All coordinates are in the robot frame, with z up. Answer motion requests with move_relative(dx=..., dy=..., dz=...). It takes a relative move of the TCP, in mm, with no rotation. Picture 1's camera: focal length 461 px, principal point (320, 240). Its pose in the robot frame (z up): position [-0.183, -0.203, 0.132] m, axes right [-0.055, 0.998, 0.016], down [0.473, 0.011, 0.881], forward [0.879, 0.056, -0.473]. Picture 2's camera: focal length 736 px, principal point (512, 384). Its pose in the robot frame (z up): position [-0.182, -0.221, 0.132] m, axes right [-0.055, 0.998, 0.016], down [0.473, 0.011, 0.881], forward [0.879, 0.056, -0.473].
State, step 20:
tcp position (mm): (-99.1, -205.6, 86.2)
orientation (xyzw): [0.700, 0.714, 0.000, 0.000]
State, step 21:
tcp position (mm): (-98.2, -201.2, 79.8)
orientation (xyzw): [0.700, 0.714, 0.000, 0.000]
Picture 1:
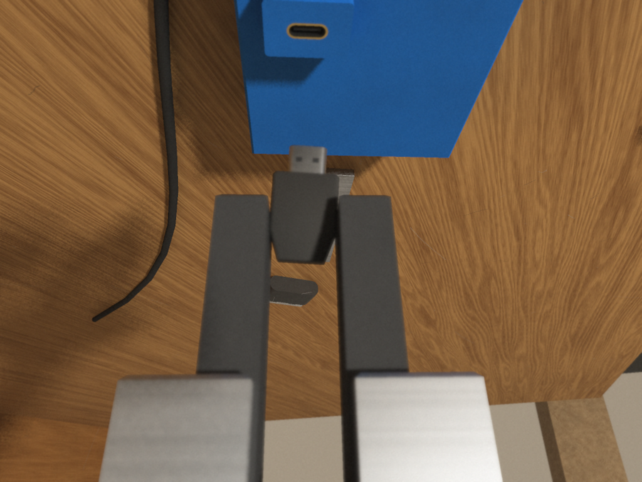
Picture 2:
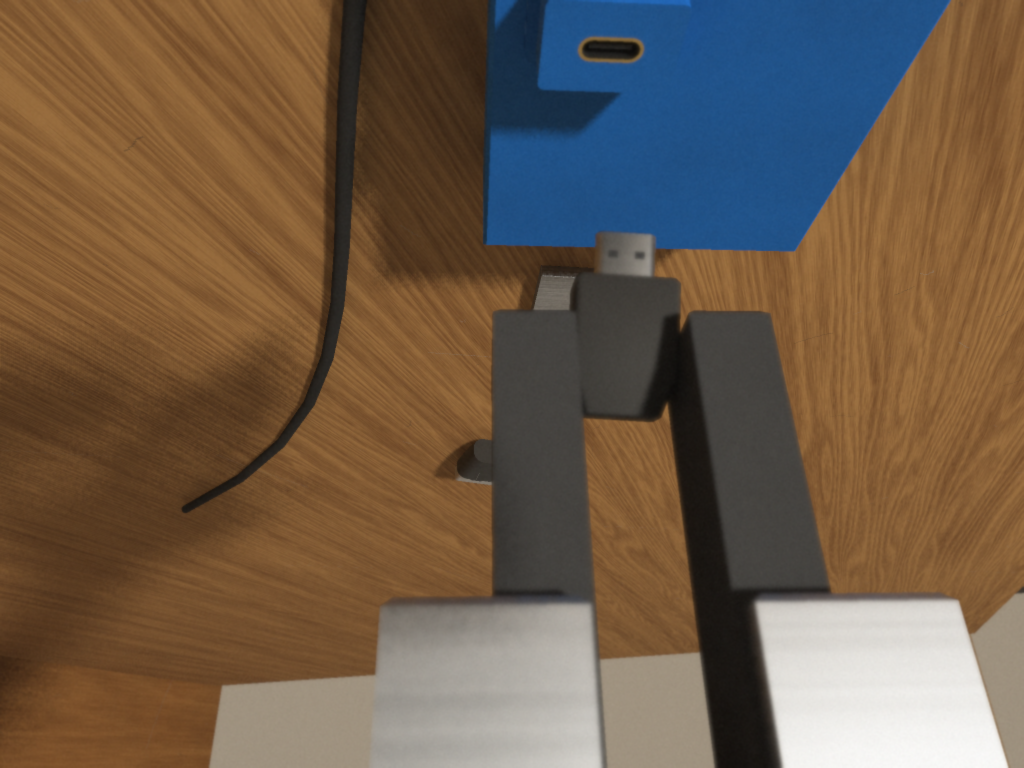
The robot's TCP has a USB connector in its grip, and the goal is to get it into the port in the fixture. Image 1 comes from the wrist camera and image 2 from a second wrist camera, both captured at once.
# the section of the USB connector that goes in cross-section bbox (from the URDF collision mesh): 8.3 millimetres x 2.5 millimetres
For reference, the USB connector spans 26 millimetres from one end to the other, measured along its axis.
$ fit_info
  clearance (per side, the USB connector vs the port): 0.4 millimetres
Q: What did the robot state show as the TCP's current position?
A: (-98.2, -201.2, 79.8)

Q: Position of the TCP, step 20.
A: (-99.1, -205.6, 86.2)

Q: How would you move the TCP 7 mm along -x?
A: move_relative(dx=-7.0, dy=0.0, dz=0.0)
